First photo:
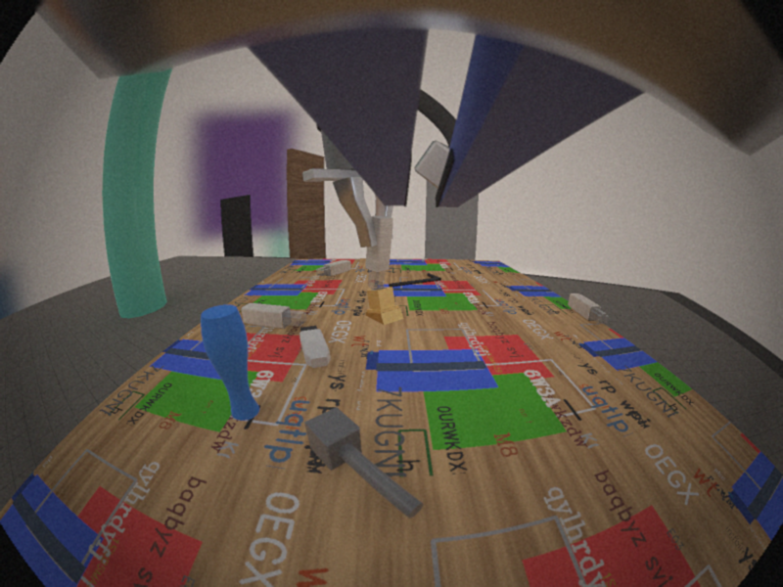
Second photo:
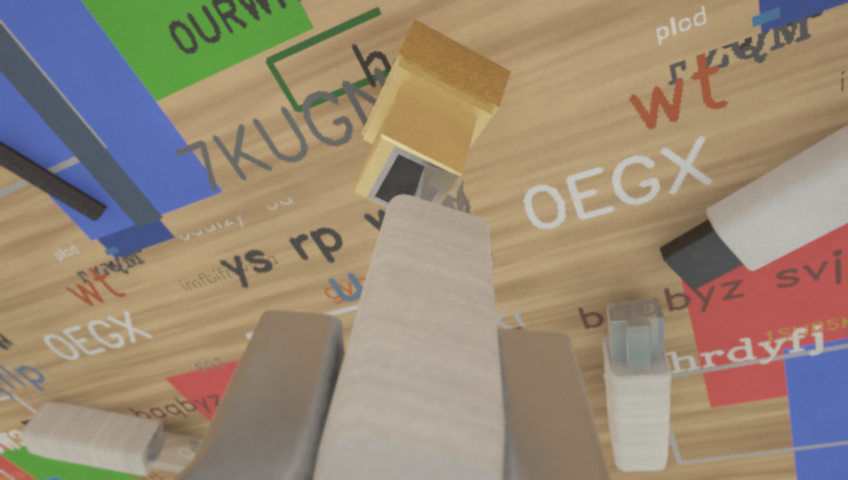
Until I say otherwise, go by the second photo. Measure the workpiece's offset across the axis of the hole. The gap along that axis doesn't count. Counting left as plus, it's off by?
-6 mm
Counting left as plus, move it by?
6 mm
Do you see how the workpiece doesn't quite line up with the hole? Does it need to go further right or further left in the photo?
It needs to go further left.
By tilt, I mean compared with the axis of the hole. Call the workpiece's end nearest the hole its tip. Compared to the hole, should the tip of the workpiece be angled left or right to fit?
Right.
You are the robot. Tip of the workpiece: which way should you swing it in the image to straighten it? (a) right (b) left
a
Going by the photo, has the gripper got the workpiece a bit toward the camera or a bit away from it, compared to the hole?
A bit toward the camera, 1 mm.
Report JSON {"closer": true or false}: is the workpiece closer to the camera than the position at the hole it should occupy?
{"closer": true}
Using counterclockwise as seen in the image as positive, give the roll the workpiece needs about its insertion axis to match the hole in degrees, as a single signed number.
-9
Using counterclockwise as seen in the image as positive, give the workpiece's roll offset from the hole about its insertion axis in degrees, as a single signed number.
9
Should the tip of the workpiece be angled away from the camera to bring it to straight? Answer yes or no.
no
